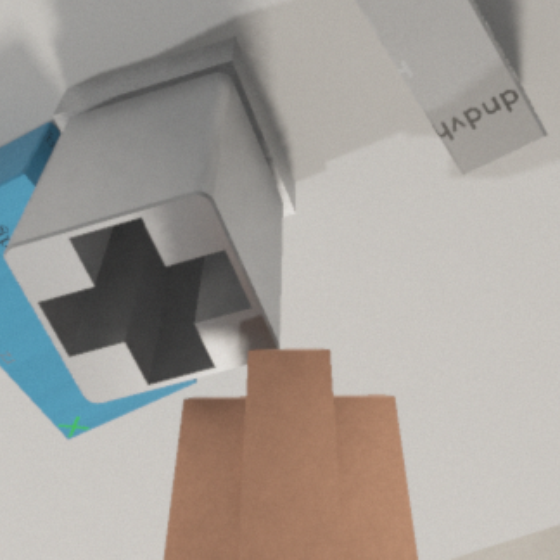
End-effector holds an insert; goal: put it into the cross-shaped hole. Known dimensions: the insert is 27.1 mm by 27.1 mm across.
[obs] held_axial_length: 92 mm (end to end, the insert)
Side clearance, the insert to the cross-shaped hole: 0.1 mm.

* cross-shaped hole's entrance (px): [144, 305]
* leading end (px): [289, 416]
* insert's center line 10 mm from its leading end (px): [290, 494]
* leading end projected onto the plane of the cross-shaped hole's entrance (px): [289, 367]
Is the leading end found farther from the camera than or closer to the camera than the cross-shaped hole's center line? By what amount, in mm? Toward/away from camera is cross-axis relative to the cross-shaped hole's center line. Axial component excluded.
8.7 mm farther
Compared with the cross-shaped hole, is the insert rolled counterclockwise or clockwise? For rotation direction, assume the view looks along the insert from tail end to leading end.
clockwise
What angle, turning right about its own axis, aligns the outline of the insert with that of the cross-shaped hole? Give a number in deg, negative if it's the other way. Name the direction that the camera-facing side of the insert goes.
-19
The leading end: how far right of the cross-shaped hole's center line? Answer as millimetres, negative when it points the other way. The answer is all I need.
20.9
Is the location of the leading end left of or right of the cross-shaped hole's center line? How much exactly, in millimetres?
20.9 mm right
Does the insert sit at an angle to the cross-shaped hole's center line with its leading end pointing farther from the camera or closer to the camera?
closer
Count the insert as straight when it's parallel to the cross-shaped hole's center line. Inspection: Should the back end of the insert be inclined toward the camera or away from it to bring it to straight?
The back end should be inclined 3° toward the camera.
